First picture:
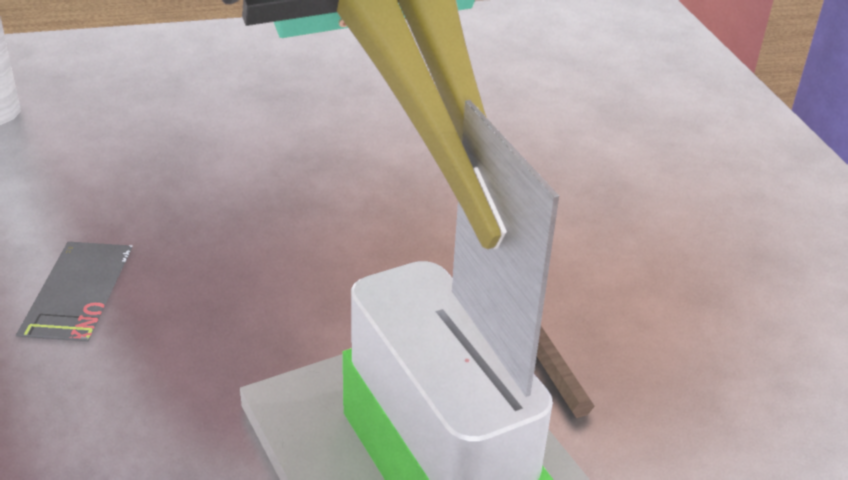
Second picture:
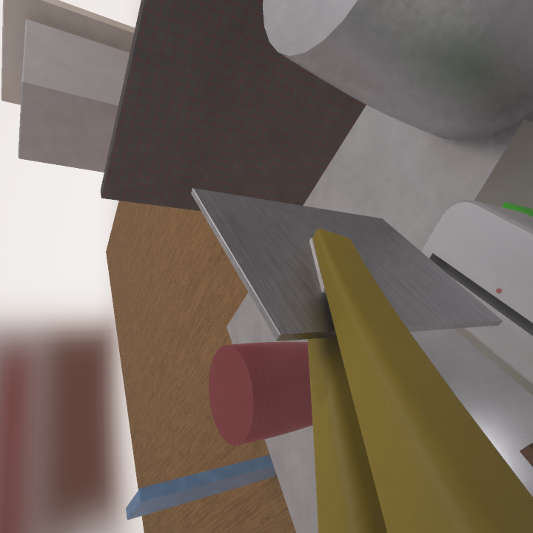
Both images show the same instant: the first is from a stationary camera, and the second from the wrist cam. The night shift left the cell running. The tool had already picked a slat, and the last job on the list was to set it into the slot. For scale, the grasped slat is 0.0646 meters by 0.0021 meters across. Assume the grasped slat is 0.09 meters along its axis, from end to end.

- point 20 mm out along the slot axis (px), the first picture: (480, 321)
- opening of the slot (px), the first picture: (476, 357)
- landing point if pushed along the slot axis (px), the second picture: (468, 267)
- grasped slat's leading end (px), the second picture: (432, 264)
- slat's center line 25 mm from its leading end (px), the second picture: (389, 261)
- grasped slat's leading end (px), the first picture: (488, 340)
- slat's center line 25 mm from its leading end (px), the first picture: (493, 292)
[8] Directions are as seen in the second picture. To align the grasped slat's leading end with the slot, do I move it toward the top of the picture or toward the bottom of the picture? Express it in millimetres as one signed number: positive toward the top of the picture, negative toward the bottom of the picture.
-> -13.4
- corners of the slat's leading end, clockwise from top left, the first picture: (452, 292), (456, 291), (529, 394), (524, 396)
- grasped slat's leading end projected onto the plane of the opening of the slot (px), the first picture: (484, 385)
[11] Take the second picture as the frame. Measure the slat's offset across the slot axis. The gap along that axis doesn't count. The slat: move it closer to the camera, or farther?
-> Closer
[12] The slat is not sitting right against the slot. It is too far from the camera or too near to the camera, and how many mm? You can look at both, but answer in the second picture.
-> Too far from the camera, by 10.0 mm.
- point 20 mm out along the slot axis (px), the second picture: (463, 300)
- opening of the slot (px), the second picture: (492, 300)
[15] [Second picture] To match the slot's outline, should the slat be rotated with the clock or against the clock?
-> against
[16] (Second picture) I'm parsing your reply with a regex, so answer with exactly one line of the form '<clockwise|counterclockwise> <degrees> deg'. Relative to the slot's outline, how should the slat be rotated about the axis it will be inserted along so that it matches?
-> counterclockwise 4.3 deg
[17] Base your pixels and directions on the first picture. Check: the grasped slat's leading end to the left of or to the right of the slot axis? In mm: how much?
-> 4.1 mm right
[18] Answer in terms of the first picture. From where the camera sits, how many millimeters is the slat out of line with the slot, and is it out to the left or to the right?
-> 4.1 mm, to the right
